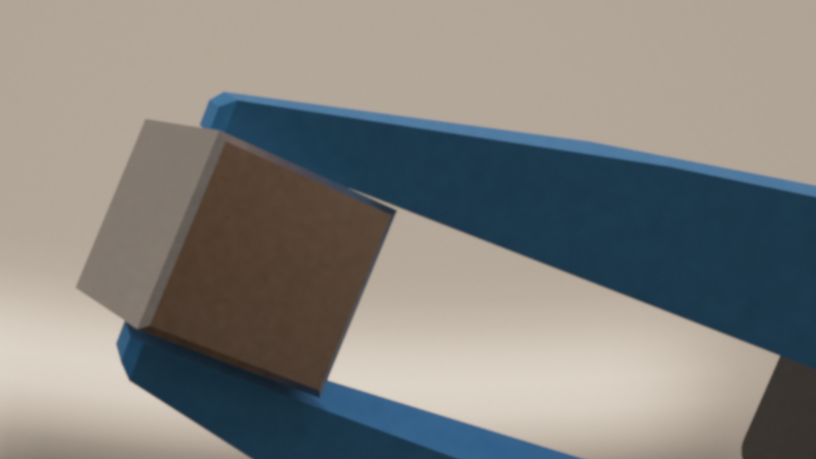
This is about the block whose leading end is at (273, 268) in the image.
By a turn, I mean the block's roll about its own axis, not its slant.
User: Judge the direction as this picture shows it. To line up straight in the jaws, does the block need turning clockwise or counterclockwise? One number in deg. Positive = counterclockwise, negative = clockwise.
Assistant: 4
